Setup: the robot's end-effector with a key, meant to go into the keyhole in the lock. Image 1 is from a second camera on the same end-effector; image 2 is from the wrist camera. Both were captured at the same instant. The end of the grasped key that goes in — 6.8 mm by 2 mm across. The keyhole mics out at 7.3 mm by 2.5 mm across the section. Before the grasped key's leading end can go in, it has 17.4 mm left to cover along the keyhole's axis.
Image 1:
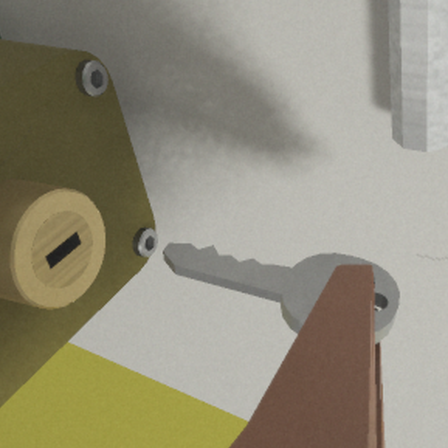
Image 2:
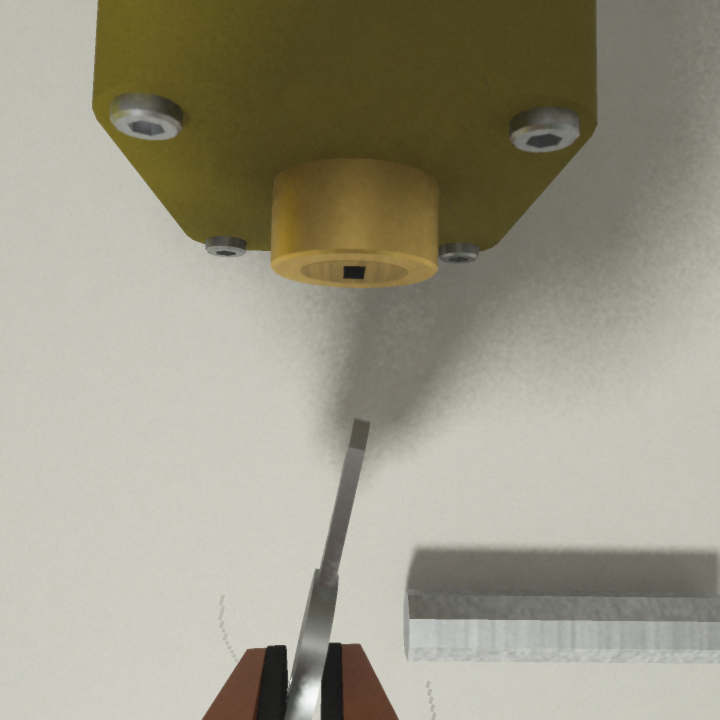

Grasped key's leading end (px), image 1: [166, 251]
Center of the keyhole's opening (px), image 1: [63, 249]
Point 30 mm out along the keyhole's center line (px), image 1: [228, 286]
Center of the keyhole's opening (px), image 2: [354, 272]
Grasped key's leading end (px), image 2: [362, 420]
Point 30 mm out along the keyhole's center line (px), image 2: [348, 530]
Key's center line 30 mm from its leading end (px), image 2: [308, 659]
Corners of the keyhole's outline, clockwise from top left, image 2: [343, 265], [366, 265], [363, 279], [343, 278]
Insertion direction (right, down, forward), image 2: [0.02, -1.00, 0.09]
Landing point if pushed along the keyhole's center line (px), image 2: [365, 278]
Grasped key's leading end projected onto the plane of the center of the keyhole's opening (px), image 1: [74, 231]
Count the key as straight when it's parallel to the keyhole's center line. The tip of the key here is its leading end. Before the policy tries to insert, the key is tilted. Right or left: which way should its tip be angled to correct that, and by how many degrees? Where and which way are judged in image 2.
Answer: Left, 11 degrees
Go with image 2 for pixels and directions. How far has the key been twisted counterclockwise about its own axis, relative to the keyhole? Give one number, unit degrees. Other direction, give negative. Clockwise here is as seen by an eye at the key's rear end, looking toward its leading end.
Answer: 0
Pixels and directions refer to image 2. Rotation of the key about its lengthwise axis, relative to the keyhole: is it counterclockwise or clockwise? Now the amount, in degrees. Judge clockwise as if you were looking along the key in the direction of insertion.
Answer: 0°
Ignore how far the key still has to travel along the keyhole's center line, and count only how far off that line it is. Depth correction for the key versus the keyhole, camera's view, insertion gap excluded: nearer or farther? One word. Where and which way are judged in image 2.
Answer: nearer
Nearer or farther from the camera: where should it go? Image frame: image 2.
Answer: nearer
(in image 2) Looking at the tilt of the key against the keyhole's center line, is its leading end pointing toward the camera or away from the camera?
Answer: Toward
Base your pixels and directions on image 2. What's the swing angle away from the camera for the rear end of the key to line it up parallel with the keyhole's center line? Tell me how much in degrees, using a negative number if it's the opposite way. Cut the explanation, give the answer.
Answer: -7
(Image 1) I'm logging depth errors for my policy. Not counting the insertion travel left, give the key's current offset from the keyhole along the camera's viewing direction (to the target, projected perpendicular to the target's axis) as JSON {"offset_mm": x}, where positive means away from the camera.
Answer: {"offset_mm": 1.3}
